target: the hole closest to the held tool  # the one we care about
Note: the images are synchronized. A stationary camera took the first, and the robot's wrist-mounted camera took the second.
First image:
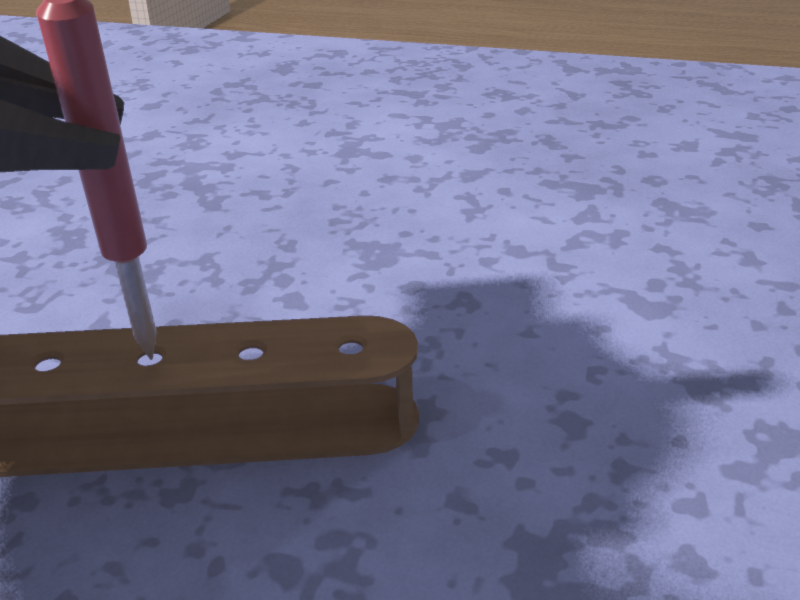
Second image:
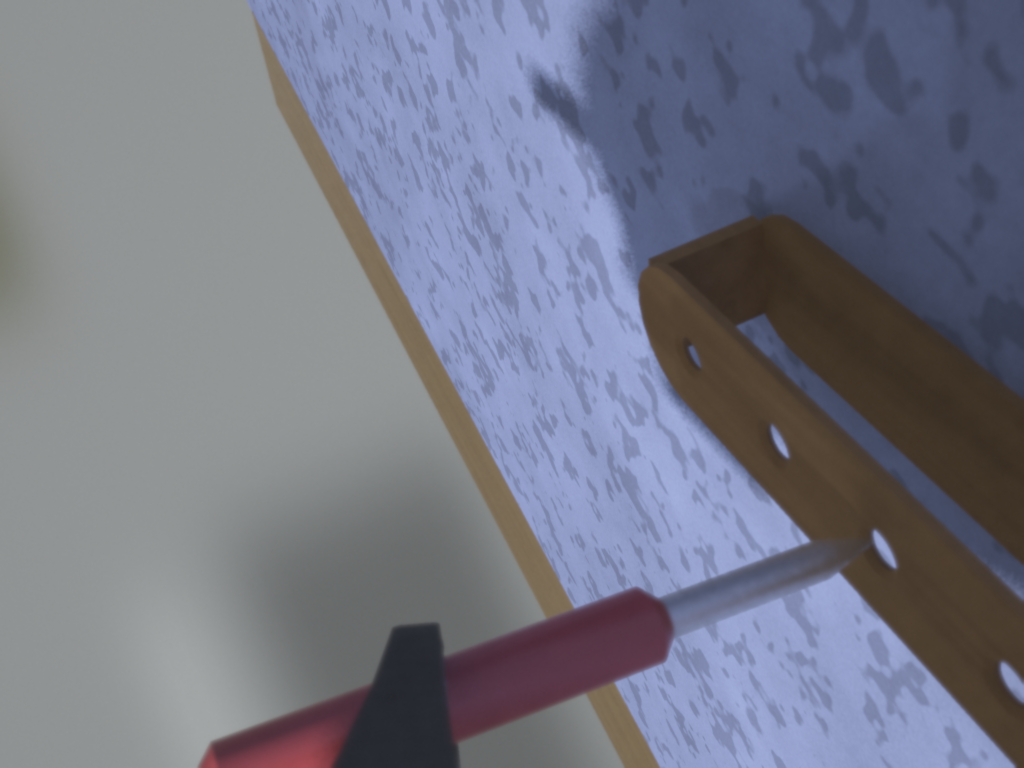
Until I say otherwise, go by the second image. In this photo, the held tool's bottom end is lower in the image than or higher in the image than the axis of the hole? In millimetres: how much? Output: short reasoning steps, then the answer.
Tip at (871, 540), hole at (876, 553)
Gap along the axis ≈ 0.2 mm
Pushed straight in, it lands at (873, 539)
Its miss has a component of 13.4 px up in the image
Scale that way ≈ 8.23 px/mm
Offset = 13.4 / 8.23 = 1.6 mm
=> higher, 1.6 mm
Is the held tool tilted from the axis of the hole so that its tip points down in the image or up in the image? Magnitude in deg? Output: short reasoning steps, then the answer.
Tip at (871, 540)
50 mm back along its center line: (505, 678)
If it were straight, that would be at (513, 718)
The difference has a component of 38.1 px up in the image
At about 8.93 px/mm, that's 38.1 / 8.93 = 4.3 mm
Its rear end leans asin(4.3 / 50) = 5° that way, so its tip points down in the image
=> down, 5°
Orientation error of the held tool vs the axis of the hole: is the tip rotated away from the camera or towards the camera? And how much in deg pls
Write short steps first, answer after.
If it were straight, the held tool would be seen about 66° from end-on
It's seen about 60° from end-on
Its rear end leans 66 - 60 = 6° towards the camera, so its tip points away from the camera
=> away, 6°
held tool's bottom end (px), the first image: (151, 358)
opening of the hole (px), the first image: (149, 355)
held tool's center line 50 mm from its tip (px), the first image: (105, 171)
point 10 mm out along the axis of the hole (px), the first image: (141, 318)
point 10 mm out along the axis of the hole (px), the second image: (809, 586)
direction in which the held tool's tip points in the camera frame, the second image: [0.92, -0.28, 0.29]
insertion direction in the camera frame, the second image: [0.90, -0.39, 0.20]
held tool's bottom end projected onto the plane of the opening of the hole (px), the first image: (151, 359)
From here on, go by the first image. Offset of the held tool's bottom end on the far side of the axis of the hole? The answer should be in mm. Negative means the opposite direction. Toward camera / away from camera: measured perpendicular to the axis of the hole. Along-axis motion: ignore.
-1.9
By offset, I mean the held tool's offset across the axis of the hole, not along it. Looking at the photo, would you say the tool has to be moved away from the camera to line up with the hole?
Yes
